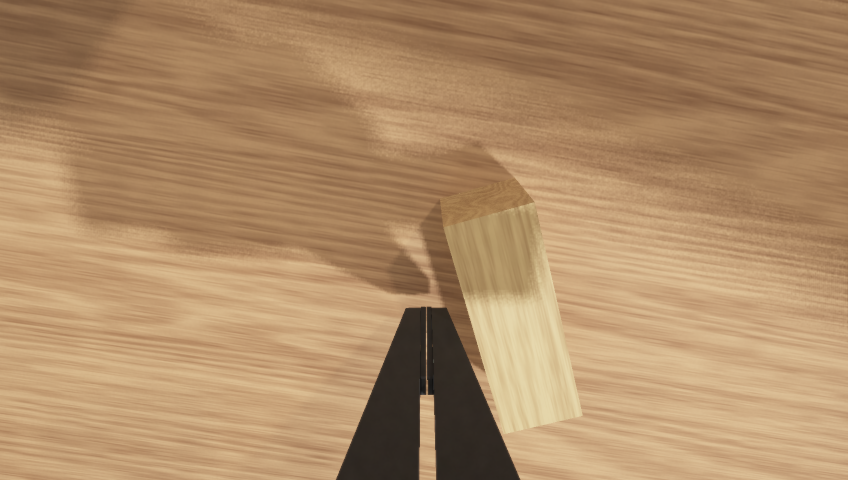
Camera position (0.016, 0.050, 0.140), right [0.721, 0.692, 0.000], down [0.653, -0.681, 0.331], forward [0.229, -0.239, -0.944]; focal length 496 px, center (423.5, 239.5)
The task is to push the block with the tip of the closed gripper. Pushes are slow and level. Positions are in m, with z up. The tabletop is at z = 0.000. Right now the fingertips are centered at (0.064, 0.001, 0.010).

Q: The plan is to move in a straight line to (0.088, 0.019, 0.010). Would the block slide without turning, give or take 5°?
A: No.

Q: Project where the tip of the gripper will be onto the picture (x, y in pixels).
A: (528, 326)

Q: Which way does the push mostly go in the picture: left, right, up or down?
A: right

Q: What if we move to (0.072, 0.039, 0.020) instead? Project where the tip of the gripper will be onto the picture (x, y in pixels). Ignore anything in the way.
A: (549, 258)

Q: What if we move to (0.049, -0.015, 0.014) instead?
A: (349, 324)

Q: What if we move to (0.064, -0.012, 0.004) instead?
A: (396, 331)

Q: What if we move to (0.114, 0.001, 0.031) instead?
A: (557, 461)
